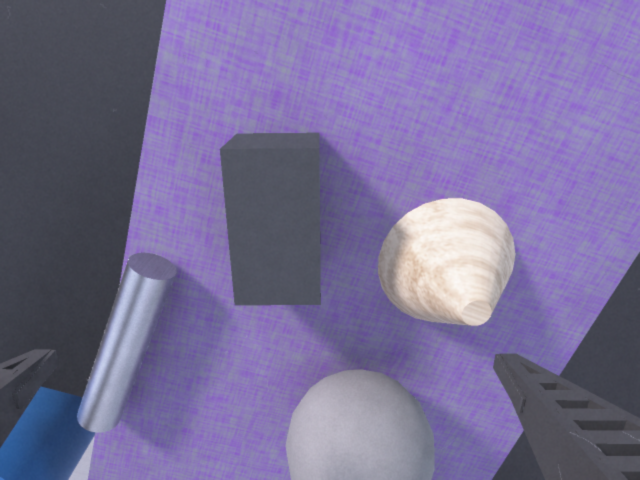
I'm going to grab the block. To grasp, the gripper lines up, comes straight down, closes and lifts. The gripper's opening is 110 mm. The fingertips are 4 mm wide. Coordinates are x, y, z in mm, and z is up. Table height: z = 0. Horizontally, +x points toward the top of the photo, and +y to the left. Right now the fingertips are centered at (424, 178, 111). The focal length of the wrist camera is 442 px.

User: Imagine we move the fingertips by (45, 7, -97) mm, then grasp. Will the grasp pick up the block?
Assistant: No

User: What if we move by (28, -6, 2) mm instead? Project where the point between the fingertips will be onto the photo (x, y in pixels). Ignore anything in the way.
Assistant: (299, 259)

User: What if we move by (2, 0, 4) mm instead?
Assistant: (274, 363)

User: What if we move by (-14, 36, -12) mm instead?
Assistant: (156, 371)

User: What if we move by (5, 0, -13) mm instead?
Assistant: (280, 312)

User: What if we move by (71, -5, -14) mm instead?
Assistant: (293, 55)
